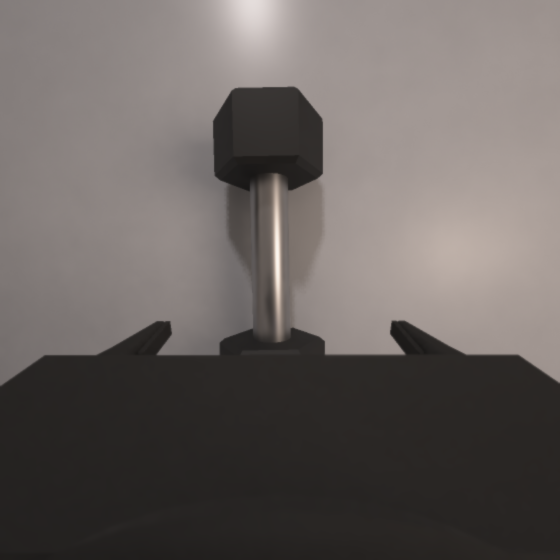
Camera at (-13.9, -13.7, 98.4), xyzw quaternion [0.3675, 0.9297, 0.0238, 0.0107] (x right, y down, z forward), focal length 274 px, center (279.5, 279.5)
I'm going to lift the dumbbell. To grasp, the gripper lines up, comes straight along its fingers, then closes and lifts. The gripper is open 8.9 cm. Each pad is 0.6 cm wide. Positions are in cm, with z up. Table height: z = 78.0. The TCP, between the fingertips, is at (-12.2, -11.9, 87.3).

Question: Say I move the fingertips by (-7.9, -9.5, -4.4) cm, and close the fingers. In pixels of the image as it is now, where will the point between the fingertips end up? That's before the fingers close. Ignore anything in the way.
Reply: (266, 83)

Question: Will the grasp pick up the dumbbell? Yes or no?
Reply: No

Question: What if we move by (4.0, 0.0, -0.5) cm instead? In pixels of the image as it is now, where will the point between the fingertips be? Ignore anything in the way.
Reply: (213, 386)

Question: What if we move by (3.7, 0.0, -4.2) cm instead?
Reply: (232, 354)

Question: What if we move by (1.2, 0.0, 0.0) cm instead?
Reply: (258, 347)

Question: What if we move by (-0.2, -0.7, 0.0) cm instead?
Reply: (272, 309)

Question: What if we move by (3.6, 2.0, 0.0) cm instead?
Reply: (250, 420)

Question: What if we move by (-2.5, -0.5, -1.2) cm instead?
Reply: (314, 275)

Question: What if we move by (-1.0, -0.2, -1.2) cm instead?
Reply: (294, 302)

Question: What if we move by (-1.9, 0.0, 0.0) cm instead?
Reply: (315, 294)
